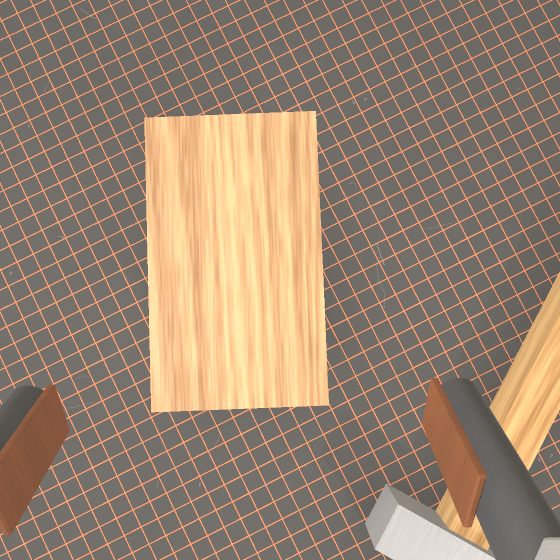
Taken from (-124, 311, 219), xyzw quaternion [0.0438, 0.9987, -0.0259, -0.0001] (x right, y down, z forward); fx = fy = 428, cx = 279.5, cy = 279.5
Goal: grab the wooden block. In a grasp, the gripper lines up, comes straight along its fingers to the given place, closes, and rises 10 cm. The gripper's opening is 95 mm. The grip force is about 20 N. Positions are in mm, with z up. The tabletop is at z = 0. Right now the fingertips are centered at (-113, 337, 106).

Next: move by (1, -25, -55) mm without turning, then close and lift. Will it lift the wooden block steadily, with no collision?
Yes.
